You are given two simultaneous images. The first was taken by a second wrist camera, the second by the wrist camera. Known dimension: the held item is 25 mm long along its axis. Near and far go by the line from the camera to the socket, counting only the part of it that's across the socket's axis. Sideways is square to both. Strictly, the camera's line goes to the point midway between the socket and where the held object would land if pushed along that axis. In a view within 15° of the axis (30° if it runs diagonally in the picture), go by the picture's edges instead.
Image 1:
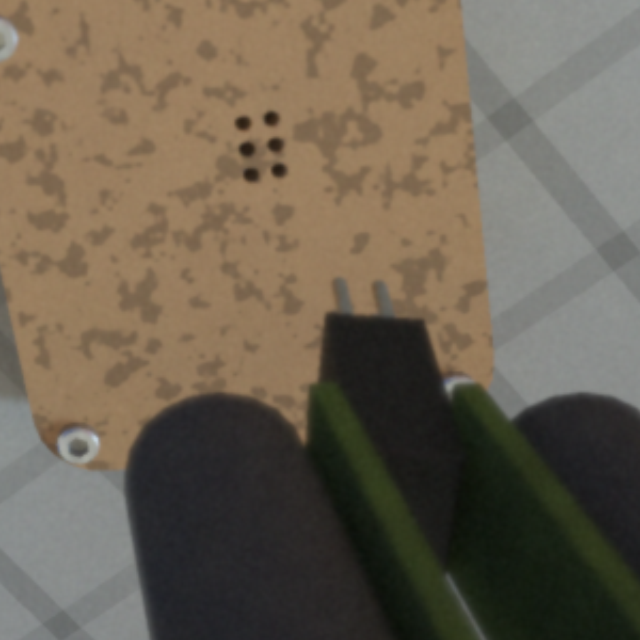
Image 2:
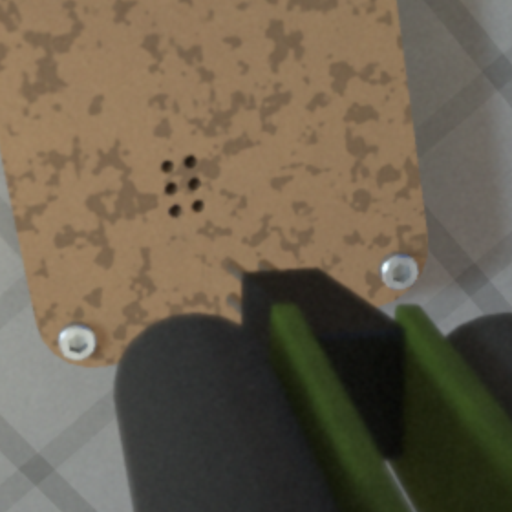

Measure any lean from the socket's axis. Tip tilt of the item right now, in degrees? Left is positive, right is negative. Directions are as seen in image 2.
+5°

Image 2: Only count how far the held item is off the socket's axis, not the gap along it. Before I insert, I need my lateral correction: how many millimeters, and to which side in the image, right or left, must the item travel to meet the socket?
3 mm, right

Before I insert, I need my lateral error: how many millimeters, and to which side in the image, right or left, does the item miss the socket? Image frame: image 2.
3 mm, left

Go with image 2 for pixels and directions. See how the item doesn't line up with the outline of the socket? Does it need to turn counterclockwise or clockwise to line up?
counterclockwise

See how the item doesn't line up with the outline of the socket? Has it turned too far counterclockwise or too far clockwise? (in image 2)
clockwise

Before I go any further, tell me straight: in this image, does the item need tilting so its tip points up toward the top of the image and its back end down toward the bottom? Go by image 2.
Yes

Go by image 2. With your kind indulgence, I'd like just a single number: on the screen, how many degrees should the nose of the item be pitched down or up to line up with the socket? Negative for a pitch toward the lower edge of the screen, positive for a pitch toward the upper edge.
+5°

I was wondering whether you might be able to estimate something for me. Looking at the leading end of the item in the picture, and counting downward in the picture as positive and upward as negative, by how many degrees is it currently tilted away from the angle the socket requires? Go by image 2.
+5°

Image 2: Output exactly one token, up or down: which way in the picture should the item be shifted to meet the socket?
down
